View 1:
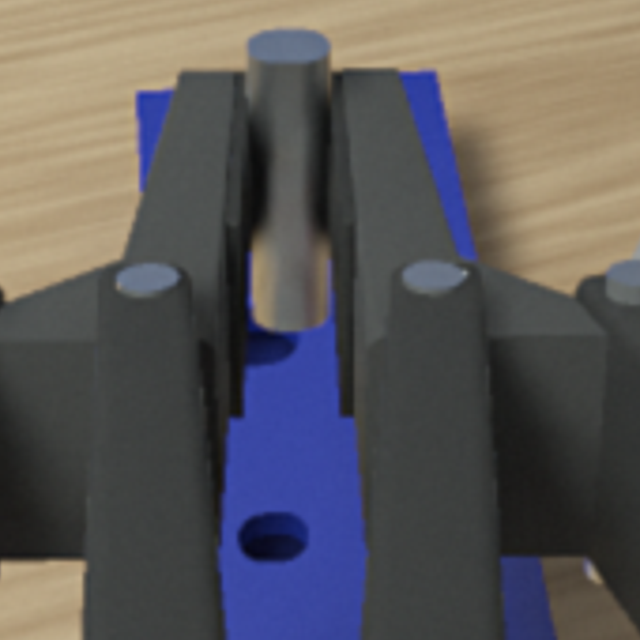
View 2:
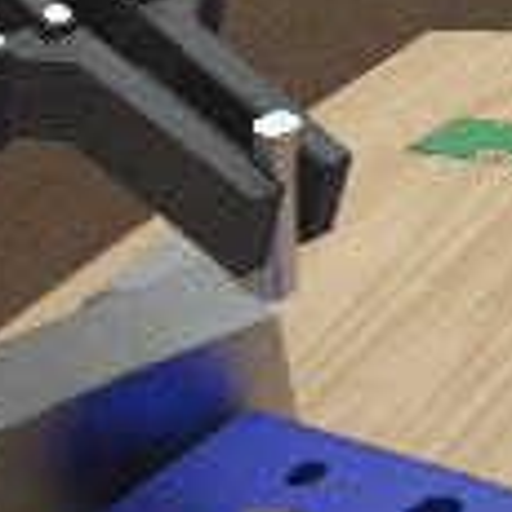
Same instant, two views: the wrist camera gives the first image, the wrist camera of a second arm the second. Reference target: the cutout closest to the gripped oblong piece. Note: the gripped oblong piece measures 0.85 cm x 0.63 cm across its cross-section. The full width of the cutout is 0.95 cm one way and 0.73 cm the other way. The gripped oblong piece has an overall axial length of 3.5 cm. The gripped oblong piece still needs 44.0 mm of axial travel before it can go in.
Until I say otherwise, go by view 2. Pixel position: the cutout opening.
(306, 473)

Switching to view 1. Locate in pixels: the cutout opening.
(273, 537)

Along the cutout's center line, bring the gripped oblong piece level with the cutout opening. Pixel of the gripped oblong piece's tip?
(293, 503)

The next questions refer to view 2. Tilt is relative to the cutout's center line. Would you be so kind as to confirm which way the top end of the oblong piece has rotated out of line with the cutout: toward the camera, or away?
Toward

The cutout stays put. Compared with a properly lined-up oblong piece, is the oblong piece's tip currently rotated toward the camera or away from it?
The tip is rotated 11° away from the camera.

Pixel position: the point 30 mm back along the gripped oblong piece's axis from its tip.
(276, 148)

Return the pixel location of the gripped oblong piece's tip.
(275, 289)

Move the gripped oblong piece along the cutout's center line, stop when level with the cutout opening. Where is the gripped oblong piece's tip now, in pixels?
(314, 486)

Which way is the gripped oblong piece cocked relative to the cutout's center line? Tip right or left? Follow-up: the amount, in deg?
Left, 8 degrees

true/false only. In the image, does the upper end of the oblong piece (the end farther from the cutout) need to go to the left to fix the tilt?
true

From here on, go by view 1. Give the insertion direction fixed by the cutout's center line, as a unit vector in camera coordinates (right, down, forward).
[0.00, 0.64, 0.77]

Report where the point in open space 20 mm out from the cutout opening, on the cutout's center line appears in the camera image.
(271, 459)

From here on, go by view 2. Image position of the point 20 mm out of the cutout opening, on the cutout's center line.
(289, 388)

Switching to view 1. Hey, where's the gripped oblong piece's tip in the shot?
(291, 311)

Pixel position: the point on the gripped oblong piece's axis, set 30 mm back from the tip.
(288, 87)

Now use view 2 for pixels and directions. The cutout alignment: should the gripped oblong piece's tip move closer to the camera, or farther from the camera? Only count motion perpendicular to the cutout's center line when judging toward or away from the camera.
Farther

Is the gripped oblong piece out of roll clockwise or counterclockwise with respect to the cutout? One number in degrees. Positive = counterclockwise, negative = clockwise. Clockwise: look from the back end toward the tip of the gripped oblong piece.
-5
